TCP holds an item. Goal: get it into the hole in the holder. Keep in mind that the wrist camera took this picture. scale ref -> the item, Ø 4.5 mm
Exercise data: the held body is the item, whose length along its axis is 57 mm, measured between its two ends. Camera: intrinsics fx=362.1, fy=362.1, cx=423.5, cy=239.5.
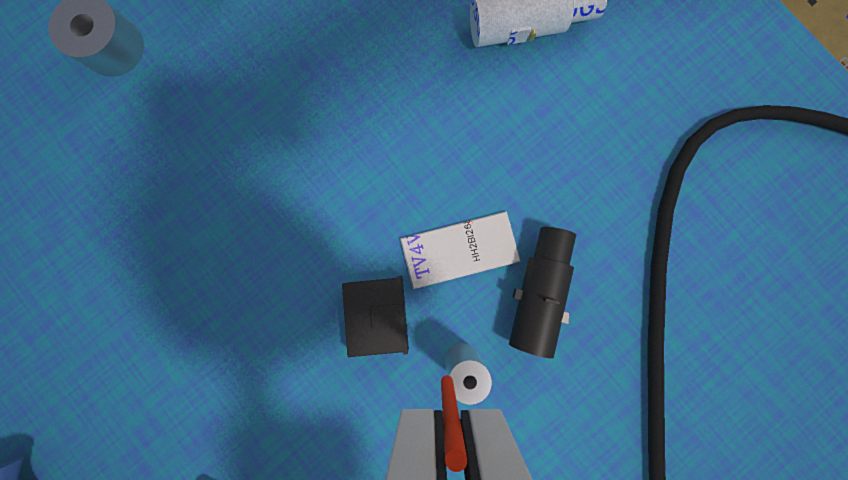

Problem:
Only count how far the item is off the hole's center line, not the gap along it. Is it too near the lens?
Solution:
Yes

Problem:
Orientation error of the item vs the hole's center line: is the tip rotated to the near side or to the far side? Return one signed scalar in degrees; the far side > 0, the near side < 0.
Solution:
+2

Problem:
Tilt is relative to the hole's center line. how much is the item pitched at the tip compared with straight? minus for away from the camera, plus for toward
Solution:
-2°
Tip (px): (446, 381)
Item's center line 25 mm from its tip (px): (449, 406)
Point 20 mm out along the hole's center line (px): (477, 402)
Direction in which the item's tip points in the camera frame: [0.03, 0.10, 0.99]
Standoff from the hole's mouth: 5 mm
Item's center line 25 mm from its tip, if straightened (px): (451, 408)
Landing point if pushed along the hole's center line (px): (446, 377)
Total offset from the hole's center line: 9 mm
